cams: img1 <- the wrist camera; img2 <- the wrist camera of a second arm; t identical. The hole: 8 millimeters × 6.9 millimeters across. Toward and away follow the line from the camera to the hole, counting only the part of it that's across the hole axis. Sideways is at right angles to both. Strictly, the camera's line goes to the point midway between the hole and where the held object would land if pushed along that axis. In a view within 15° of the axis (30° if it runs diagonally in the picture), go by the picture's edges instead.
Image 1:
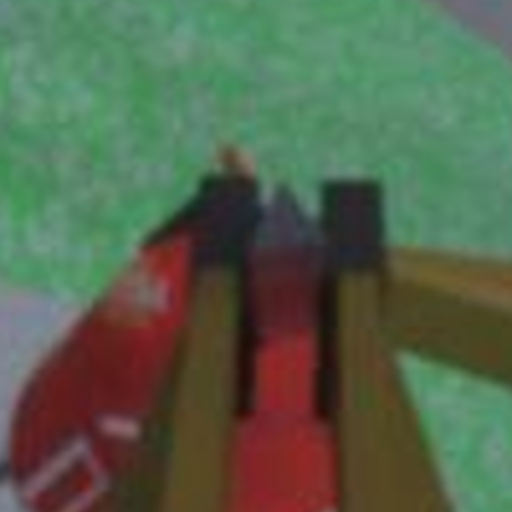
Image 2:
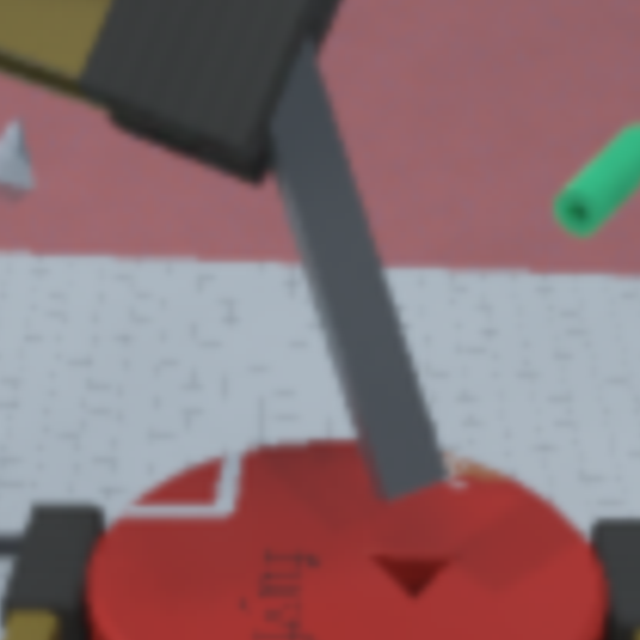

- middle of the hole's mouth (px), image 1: [247, 337]
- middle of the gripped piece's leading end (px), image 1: [284, 324]
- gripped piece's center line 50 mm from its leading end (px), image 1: [285, 272]
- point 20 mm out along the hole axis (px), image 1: [308, 286]
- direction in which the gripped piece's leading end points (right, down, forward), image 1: [0.02, 0.36, 0.93]
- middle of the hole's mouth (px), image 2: [412, 567]
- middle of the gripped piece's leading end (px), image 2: [404, 493]
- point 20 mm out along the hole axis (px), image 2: [420, 375]
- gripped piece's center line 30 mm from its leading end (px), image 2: [304, 176]
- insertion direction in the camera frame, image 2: [0.00, 0.91, 0.41]
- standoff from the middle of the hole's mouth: 9.1 mm
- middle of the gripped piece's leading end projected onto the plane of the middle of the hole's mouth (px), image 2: [401, 578]
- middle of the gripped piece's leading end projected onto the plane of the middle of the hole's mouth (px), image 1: [257, 346]
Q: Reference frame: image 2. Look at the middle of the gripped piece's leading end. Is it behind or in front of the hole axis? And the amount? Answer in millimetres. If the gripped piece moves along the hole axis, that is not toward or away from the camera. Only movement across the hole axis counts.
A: in front, 1.9 mm
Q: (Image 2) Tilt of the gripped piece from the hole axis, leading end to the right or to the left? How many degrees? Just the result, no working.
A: right, 19.8°
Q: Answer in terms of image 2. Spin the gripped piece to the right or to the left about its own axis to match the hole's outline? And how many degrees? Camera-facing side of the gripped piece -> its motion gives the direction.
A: right, 17.2°
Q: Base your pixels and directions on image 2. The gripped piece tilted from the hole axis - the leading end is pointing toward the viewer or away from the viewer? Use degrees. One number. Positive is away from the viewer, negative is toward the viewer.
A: -26.3
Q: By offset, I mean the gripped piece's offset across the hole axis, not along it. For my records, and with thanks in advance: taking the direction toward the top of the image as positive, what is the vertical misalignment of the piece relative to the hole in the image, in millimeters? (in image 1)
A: -2.1 mm
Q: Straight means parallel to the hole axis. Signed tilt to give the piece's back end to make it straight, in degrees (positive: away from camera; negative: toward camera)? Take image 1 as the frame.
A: +32.1°
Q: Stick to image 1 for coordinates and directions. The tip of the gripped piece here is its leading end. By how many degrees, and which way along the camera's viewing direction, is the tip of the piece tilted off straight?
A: 32.1° away from the camera
